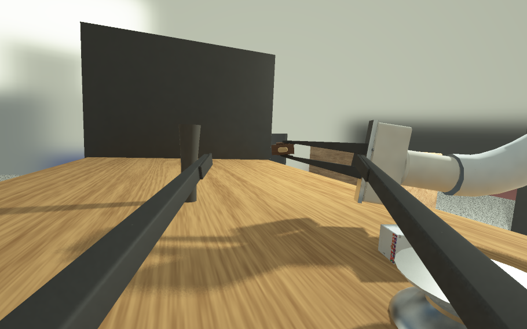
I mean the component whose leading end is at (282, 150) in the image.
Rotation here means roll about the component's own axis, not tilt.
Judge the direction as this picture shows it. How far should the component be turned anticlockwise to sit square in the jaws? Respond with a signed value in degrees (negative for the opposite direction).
-12

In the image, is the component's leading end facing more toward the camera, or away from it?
Toward
